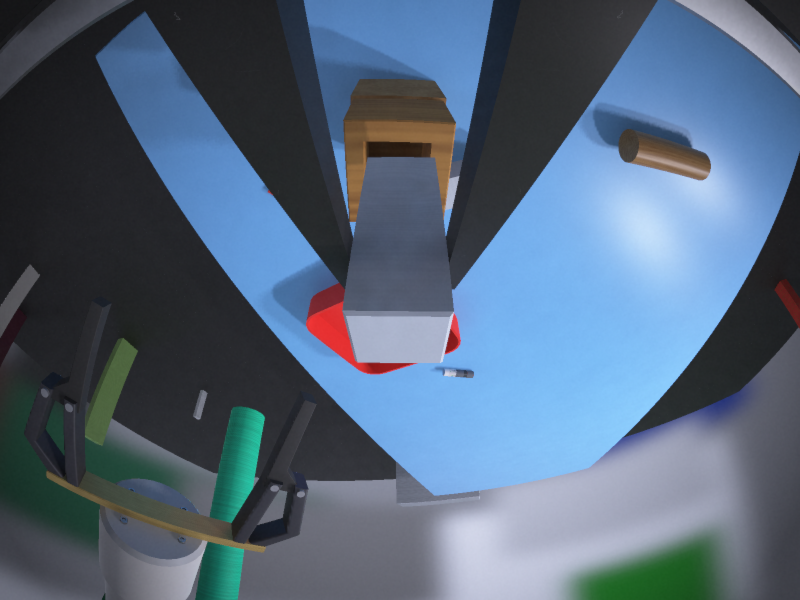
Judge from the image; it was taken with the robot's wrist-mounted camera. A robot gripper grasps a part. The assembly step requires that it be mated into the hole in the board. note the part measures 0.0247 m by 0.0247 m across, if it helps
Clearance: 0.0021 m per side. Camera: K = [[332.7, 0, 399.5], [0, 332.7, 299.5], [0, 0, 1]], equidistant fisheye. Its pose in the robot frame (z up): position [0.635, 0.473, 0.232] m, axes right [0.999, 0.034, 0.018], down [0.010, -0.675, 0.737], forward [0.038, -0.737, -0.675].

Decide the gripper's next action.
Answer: Swing the part's back end 5 degrees closer to the camera, pivoting on its tip. Turn it 2 degrees clockwise, as seen from its back end. Move the part 1.9 mm left and 3.3 mm farther from the camera. Then slide it straight in.
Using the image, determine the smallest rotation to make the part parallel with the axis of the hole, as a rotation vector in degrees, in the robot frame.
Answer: [-5, 2, 0]
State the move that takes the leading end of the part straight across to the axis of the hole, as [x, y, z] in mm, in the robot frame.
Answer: [-1.7, -3.4, 0.0]
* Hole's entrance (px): (396, 171)
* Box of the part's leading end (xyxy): [370, 158, 432, 207]
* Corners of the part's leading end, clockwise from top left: (370, 158), (432, 158), (429, 207), (373, 206)
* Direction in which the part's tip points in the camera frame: [0.01, -0.80, 0.60]
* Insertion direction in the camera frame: [-0.02, -0.74, 0.68]
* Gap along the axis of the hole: 17.8 mm
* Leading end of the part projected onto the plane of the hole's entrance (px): (400, 165)
